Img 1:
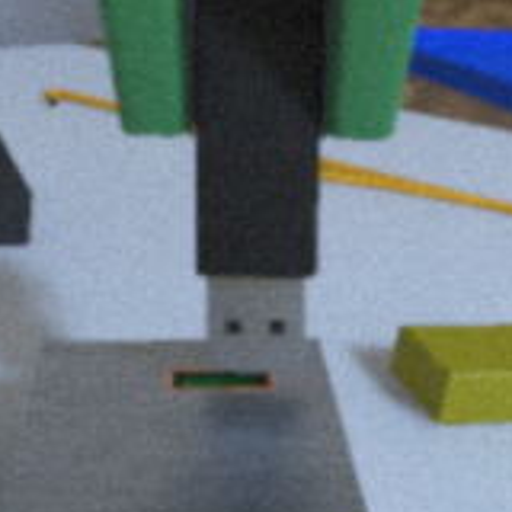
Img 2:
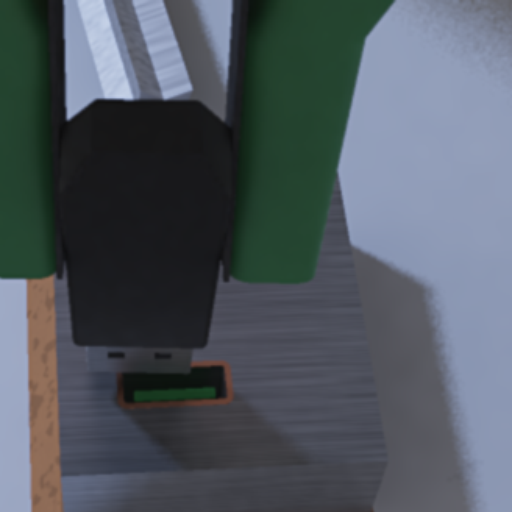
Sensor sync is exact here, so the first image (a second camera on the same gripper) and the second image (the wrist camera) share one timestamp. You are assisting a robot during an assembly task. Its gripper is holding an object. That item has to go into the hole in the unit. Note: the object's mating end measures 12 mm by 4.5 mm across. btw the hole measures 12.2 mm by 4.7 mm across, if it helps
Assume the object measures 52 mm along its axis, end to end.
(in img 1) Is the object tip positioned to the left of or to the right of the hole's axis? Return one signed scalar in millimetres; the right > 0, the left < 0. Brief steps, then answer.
Tip at (255, 367), hole at (221, 379)
Gap along the axis ≈ 2.8 mm
Pushed straight in, it lands at (254, 388)
Its miss has a component of 33.5 px to the right
Scale that way ≈ 7.99 px/mm
Offset = 33.5 / 7.99 = 4.2 mm
Final answer: 4.2

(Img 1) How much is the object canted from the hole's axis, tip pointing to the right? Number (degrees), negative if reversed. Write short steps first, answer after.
Tip at (255, 367)
30 mm back along its center line: (257, 123)
If it were straight, that would be at (259, 131)
The difference has a component of 1.2 px to the left
At about 8.61 px/mm, that's 1.2 / 8.61 = 0.1 mm
Its back end leans asin(0.1 / 30) = 0° that way
Final answer: 0

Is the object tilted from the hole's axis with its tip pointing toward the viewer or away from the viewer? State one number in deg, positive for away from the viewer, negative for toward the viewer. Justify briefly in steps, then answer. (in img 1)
If it were straight, the object would be seen about 63° from end-on
It's seen about 75° from end-on
Its back end leans 75 - 63 = 12° away from the viewer, so its tip points toward the viewer
Final answer: -12

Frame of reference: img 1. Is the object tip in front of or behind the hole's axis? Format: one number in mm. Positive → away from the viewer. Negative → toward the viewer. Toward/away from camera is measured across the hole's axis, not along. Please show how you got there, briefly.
Img 1: tip at (255, 367), hole at (221, 379)
Img 2: tip at (139, 355), hole at (174, 384)
Let g be the gap along the axis, d the offset away from img 1's camera, and s the offset to the right in img 1
s ≈ 4.2 mm
In img 1 it looks 1.4 mm out along the axis: 0.88 g + 0.47 d - 0.01 s = 1.4
In img 2 it looks 3.2 mm out along the axis: 0.53 g - 0.84 d - 0.05 s = 3.2
Solving: g = 2.8 mm, d = -2.3 mm
Final answer: -2.3

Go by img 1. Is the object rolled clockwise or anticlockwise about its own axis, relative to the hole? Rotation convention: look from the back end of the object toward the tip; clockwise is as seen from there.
clockwise

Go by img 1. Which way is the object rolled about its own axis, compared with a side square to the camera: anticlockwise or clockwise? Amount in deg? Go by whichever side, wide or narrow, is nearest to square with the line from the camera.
0°
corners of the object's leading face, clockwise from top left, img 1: (207, 362), (303, 363), (304, 373), (205, 372)
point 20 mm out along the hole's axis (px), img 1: (222, 230)
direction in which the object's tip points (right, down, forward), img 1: [-0.01, 0.99, 0.16]
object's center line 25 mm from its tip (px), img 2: (142, 264)
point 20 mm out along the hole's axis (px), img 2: (180, 283)
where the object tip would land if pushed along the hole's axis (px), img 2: (138, 368)

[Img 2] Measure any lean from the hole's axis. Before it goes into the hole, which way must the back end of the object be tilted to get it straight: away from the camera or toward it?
The back end must be tilted 12° away from the camera.

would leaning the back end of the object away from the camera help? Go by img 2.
yes

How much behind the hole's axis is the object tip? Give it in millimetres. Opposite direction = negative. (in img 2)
2.1

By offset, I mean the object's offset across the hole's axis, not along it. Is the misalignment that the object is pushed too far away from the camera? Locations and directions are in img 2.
Yes
